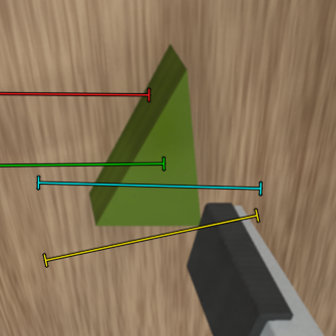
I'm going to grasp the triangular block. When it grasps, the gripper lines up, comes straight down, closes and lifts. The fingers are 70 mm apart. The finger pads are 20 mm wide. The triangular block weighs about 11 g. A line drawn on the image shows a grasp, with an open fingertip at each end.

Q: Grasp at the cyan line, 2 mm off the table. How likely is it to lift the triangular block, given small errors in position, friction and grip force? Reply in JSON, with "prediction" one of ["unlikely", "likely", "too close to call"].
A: {"prediction": "likely"}
